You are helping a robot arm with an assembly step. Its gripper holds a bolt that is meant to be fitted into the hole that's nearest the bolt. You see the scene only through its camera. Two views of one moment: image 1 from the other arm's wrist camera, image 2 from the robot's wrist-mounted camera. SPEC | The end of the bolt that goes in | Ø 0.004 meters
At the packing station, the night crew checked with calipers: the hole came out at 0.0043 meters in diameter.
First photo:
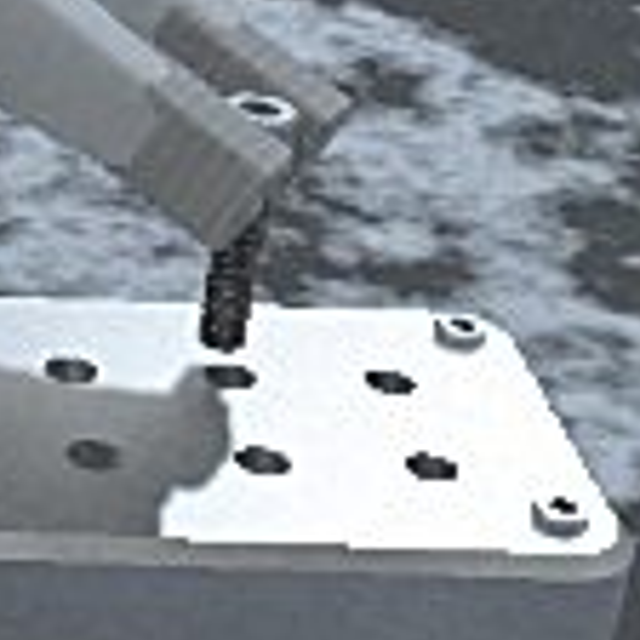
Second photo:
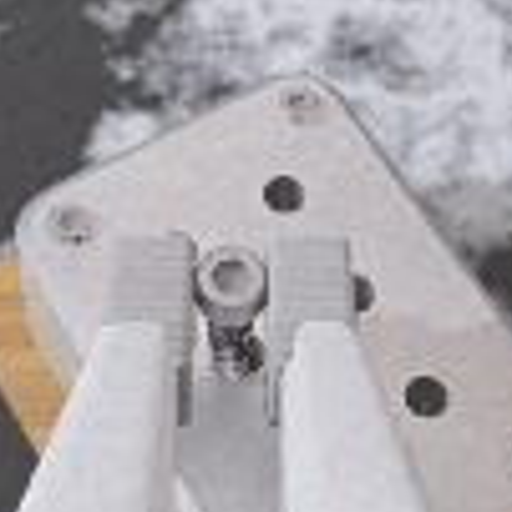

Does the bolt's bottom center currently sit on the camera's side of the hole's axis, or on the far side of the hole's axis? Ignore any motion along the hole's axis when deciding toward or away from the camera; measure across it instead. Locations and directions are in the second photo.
camera's side

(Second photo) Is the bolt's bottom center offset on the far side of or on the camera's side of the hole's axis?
camera's side

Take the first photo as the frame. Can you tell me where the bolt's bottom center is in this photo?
(220, 342)

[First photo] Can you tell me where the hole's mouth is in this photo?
(230, 376)

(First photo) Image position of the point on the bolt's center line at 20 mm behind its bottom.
(259, 110)

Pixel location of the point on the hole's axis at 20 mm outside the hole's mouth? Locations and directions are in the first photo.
(266, 147)

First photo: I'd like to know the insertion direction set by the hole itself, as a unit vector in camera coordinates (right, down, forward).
[-0.04, 0.90, 0.43]

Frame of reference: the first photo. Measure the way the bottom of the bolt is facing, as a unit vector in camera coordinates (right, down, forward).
[-0.07, 0.92, 0.40]

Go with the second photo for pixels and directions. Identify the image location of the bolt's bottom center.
(230, 362)

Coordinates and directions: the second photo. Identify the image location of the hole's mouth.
(244, 354)

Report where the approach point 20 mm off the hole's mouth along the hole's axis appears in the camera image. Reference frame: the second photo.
(257, 269)

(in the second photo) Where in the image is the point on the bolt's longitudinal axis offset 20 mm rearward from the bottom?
(231, 277)

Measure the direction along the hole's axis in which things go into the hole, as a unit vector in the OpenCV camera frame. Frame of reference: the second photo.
[-0.07, 0.44, 0.90]

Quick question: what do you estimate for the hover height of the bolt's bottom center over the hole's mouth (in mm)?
2 mm

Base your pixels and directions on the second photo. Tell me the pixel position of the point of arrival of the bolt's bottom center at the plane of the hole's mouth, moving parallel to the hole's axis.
(229, 369)

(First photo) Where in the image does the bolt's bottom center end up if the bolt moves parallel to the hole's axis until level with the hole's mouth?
(217, 362)

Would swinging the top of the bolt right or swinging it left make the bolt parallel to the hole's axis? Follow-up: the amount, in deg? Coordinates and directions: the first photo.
left, 1°
